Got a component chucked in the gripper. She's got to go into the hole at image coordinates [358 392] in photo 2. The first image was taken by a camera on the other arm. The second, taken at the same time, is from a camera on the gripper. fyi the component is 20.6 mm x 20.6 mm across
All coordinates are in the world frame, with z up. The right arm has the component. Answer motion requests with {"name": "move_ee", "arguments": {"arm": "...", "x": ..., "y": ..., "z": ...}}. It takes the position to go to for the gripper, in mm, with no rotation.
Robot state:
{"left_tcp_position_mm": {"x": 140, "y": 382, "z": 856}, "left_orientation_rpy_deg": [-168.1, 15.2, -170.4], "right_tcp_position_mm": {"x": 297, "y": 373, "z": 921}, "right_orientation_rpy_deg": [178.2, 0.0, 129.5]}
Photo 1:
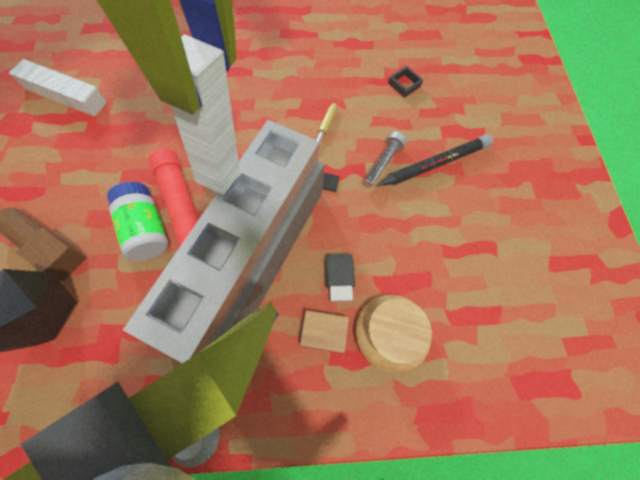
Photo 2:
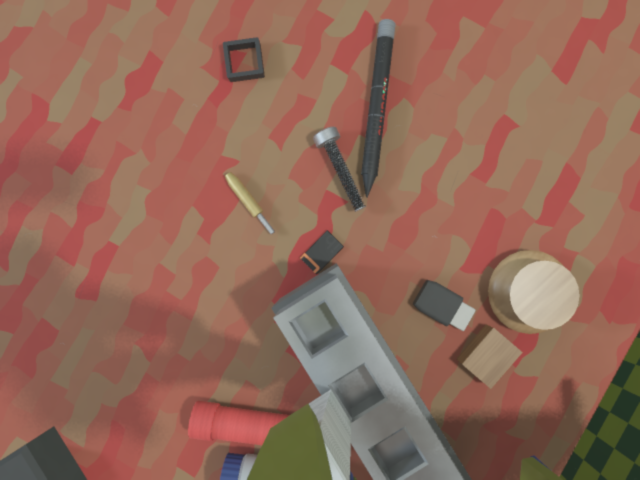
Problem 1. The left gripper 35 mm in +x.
{"name": "move_ee", "arguments": {"arm": "left", "x": 175, "y": 382, "z": 856}}
